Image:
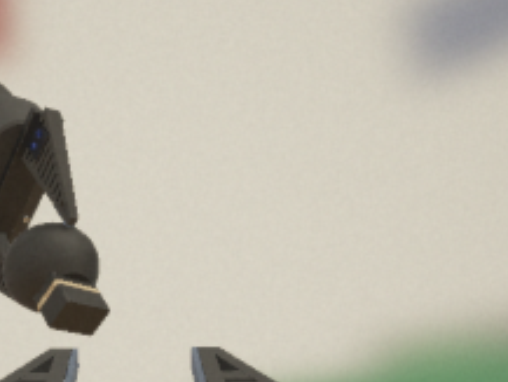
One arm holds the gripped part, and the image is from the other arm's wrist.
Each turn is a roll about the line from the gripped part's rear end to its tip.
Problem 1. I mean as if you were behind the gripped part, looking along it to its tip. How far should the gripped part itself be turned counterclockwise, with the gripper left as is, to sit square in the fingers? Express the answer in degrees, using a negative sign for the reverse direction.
-8
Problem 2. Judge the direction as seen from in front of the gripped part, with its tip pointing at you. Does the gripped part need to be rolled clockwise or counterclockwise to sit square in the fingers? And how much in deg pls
Counterclockwise, 8°
